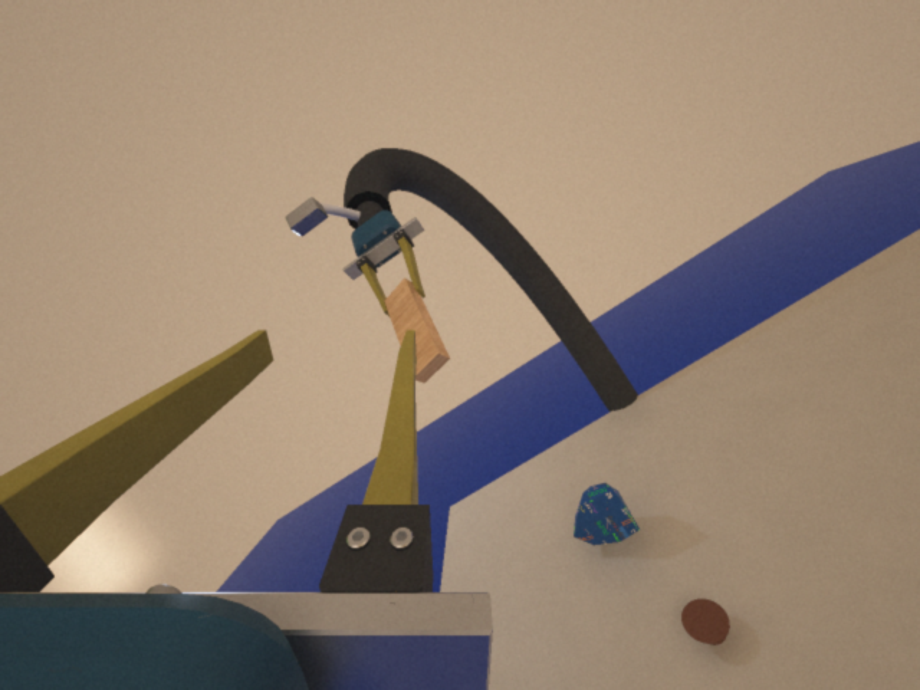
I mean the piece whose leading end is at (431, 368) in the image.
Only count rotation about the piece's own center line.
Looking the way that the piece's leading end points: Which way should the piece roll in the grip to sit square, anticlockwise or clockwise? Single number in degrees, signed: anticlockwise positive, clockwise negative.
16

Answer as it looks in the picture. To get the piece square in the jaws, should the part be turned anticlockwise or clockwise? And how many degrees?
Clockwise, 16°

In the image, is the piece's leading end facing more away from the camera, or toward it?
Toward
